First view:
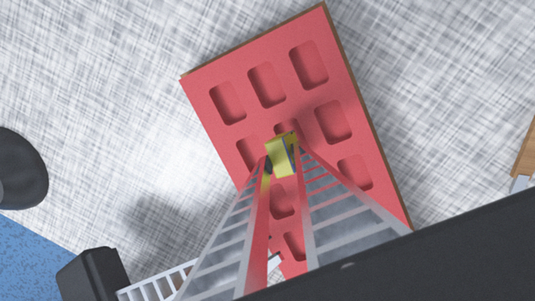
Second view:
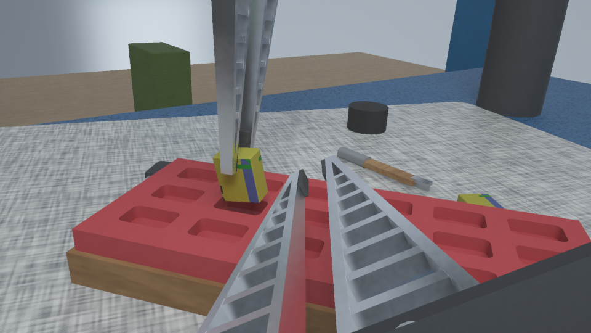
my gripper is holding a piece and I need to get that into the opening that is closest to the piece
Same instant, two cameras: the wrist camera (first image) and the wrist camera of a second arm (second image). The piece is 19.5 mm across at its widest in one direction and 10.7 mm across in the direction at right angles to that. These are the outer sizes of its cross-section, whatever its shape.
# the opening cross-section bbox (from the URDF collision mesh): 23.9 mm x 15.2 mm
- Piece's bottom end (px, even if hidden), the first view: [291, 148]
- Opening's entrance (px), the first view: [291, 139]
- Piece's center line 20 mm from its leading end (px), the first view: [281, 156]
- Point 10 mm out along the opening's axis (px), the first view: [290, 145]
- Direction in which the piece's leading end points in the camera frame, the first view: [0.32, -0.23, 0.92]
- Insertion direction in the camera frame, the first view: [0.16, -0.34, 0.93]
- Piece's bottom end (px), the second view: [246, 197]
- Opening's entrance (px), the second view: [241, 204]
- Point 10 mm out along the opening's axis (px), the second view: [241, 185]
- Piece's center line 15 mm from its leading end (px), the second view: [239, 169]
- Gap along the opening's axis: 5.1 mm
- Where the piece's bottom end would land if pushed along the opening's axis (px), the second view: [246, 207]
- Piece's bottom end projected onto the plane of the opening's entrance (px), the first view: [291, 145]
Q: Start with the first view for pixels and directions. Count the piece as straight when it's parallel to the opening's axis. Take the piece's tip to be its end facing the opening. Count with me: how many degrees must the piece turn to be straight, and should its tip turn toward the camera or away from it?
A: 4 degrees, toward the camera.
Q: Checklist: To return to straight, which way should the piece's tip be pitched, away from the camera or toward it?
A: The tip should be pitched 4° toward the camera.
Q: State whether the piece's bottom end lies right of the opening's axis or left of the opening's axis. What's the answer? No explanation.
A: Right
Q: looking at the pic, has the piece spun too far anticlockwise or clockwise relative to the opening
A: clockwise
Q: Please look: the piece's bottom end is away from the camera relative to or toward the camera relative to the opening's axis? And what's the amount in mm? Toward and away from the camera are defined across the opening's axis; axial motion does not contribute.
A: Away, 3.3 mm
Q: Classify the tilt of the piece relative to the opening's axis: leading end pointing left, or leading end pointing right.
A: Right
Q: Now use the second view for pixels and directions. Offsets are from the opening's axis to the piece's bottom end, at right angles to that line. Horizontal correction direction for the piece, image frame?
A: left
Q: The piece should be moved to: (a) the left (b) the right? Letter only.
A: a
